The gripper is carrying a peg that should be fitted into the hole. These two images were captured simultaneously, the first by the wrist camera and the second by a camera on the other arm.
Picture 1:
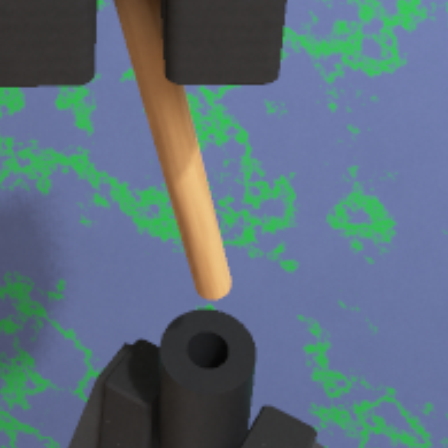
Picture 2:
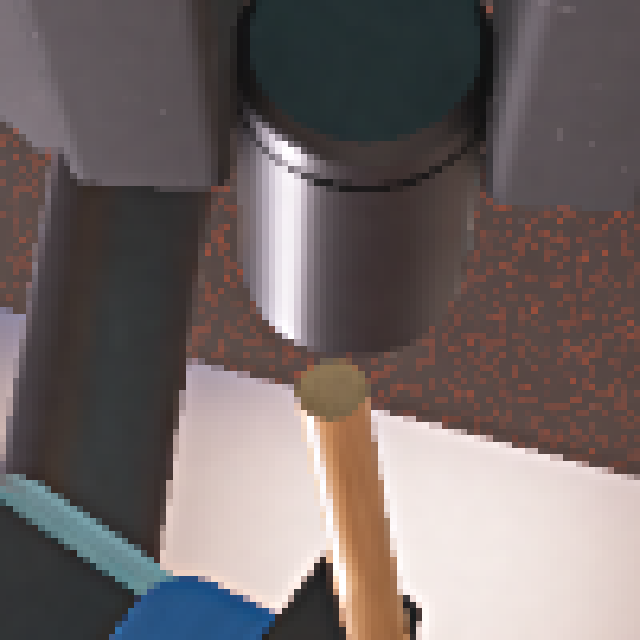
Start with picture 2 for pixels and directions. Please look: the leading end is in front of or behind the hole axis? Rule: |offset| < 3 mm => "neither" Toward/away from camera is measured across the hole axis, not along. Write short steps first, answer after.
Picture 2: leading end at x=331, y=390, hole at x=353, y=252
Picture 1: leading end at x=213, y=283, hole at x=207, y=349
Let g be the gap along the axis, d the offset away from picture 2's camera, and s the offset to the right in picture 2
s ≈ -1.0 mm
In picture 2 it looks 9.0 mm out along the axis: 0.44 g - 0.9 d - 0.01 s = 9.0
In picture 1 it looks 7.9 mm out along the axis: 0.57 g + 0.75 d + 0.34 s = 7.9
Solving: g = 16.8 mm, d = -1.8 mm
Answer: neither

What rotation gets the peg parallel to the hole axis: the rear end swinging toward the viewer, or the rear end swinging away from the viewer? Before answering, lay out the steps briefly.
Leading end at x=331, y=390
30 mm back along its center line: x=372, y=606
If it were straight, that would be at x=325, y=542
The difference has a component of 64.5 px toward the viewer
At about 12.52 px/mm, that's 64.5 / 12.52 = 5.2 mm
Its rear end leans asin(5.2 / 30) = 10° that way, so its leading end points away from the viewer
Answer: away

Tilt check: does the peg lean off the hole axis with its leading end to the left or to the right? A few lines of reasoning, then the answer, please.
Leading end at x=331, y=390
30 mm back along its center line: x=372, y=606
If it were straight, that would be at x=325, y=542
The difference has a component of 48.7 px to the right
At about 13.24 px/mm, that's 48.7 / 13.24 = 3.7 mm
Its rear end leans asin(3.7 / 30) = 7° that way, so its leading end points to the left
Answer: left
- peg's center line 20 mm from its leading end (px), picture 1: x=187, y=184
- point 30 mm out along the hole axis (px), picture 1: x=217, y=197
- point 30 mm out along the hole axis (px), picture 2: x=344, y=440
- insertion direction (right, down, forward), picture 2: [0.03, -0.46, -0.89]
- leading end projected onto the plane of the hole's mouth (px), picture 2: x=335, y=279
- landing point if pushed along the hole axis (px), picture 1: x=208, y=363
